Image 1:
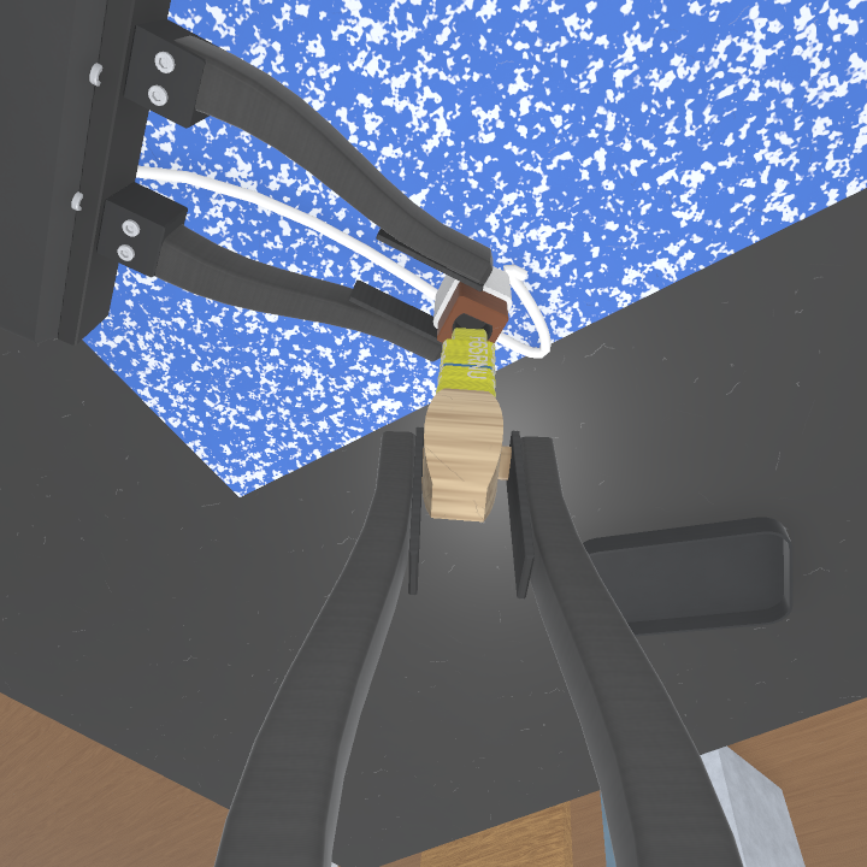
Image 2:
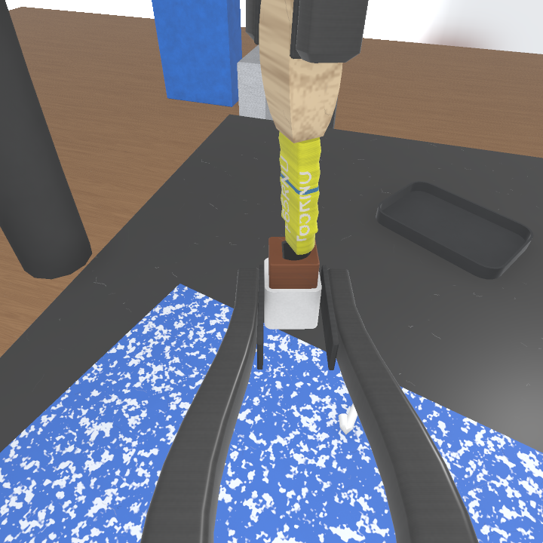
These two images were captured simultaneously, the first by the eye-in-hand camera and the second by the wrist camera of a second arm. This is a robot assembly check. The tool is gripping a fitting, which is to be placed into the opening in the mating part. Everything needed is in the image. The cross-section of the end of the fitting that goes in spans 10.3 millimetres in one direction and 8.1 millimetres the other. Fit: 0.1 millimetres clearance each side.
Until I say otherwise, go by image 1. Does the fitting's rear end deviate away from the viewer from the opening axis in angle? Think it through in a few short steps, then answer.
If it were straight, the fitting would be seen about 29° from end-on
It's seen about 25° from end-on
Its rear end leans 29 - 25 = 4° toward the viewer, so its tip points away from the viewer
So: no
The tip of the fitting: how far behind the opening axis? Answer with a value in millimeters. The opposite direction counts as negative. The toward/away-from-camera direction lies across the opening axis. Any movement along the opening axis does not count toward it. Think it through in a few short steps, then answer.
Image 1: tip at (469, 337), opening at (472, 329)
Image 2: tip at (298, 245), opening at (293, 249)
Let g be the gap along the axis, d the offset away from image 1's camera, and s the offset to the right in image 1
s ≈ -0.8 mm
In image 1 it looks 2.3 mm out along the axis: 0.48 g + 0.88 d = 2.3
In image 2 it looks 1.6 mm out along the axis: 0.81 g + 0.31 d + 0.49 s = 1.6
Solving: g = 1.8 mm, d = 1.6 mm
So: 1.6
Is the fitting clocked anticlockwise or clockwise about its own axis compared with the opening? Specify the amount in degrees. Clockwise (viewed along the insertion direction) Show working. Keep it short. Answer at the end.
Across its tip, its midline runs from (452, 336) to (486, 338)
Matched to the opening, that would run from (454, 330) to (484, 344)
So it's rolled about 23° anticlockwise
So: 23° anticlockwise
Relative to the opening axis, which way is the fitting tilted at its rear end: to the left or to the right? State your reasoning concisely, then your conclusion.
Tip at (469, 337)
50 mm back along its center line: (463, 431)
If it were straight, that would be at (469, 445)
The difference has a component of 6.2 px to the left
At about 4.4 px/mm, that's 6.2 / 4.4 = 1.4 mm
Its rear end leans asin(1.4 / 50) = 2° that way, so its tip points to the right
So: left
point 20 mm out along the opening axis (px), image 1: (472, 365)
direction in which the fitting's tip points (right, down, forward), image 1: [0.07, -0.55, 0.83]
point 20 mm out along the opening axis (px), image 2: (296, 195)
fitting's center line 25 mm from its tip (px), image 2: (299, 177)
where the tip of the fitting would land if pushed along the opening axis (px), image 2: (298, 249)
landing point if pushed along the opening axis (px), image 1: (469, 334)
